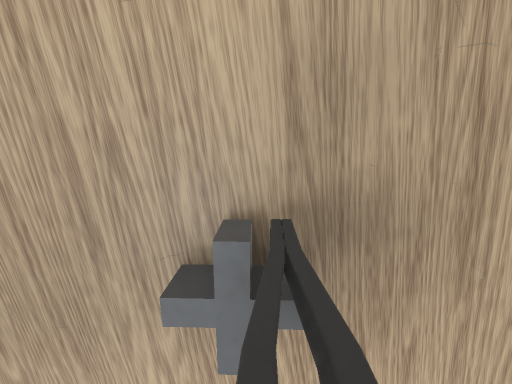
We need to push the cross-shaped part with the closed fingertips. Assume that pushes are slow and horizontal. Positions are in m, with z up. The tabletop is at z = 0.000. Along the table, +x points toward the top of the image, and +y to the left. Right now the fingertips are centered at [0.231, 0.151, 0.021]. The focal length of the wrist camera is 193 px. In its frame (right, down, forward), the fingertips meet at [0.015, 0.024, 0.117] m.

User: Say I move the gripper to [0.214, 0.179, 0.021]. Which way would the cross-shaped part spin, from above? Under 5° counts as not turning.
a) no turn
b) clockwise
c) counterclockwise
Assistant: c

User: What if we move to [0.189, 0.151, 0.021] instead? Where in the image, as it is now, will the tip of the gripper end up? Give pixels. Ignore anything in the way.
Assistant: [278, 291]

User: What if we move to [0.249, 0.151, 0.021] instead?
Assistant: [281, 201]
